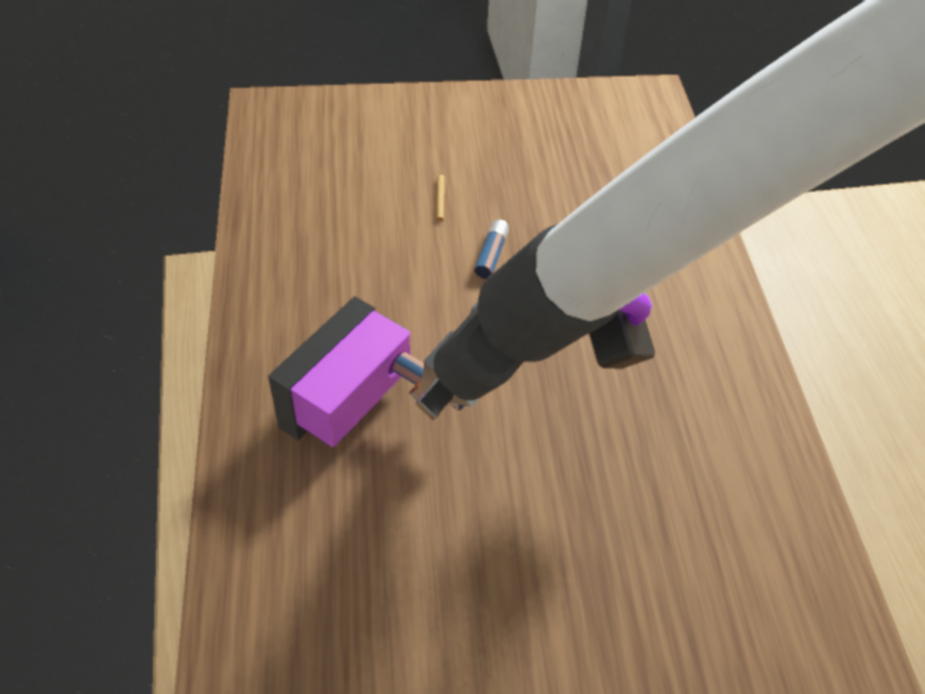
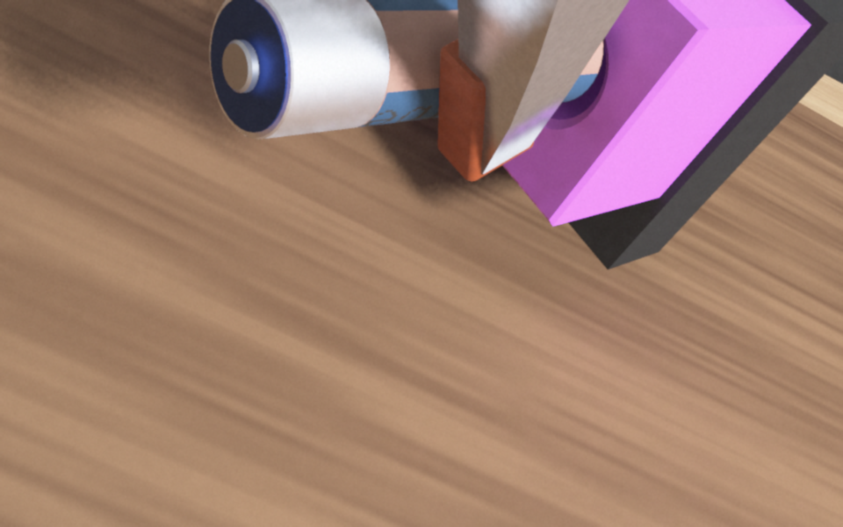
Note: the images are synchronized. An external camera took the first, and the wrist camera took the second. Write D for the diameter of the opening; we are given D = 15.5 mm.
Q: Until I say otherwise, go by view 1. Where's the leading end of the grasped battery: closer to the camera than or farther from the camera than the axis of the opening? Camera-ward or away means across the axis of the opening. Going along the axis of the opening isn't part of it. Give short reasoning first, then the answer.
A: View 1: tip at [399, 362], opening at [396, 364]
View 2: tip at [560, 48], opening at [553, 64]
Let g be the gap along the axis, d the offset away from view 1's camera, and s the offset downward in view 1
s ≈ -2.2 mm
In view 1 it looks 0.9 mm out along the axis: 0.92 g + 0.39 d = 0.9
In view 2 it looks -2.0 mm across the axis (down is positive): 0.98 d - 0.22 s = -2.0
Solving: g = 2.1 mm, d = -2.5 mm
Answer: Closer
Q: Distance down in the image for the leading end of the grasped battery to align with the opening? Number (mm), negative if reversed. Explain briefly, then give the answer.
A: Tip at [399, 362], opening at [396, 364]
Gap along the axis ≈ 2.0 mm
Pushed straight in, it lands at [397, 360]
Its miss has a component of 3.5 px up in the image
Scale that way ≈ 1.58 px/mm
Offset = 3.5 / 1.58 = 2.2 mm
Answer: 2.2
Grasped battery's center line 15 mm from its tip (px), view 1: [418, 373]
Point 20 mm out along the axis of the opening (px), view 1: [422, 379]
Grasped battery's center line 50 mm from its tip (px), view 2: [246, 66]
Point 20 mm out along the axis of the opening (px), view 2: [454, 71]
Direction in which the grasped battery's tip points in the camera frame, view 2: [0.71, -0.19, 0.67]
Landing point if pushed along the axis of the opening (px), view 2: [569, 47]
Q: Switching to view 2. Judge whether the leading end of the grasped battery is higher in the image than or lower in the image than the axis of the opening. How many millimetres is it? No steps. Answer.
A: Higher, 2.1 mm
